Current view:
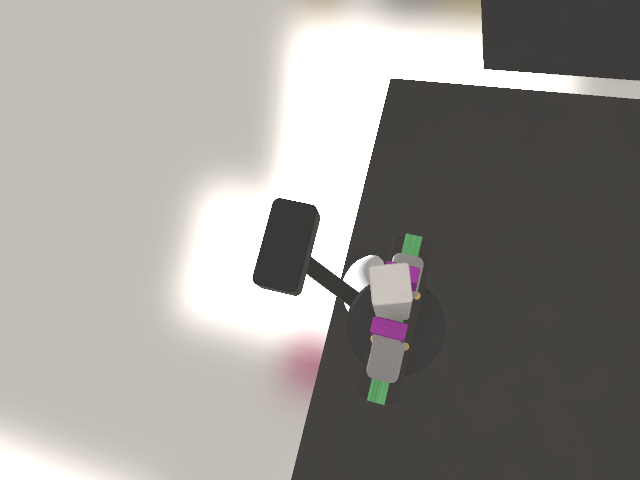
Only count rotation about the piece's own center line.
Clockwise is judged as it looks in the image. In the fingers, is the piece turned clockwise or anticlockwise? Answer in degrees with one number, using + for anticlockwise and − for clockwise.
19
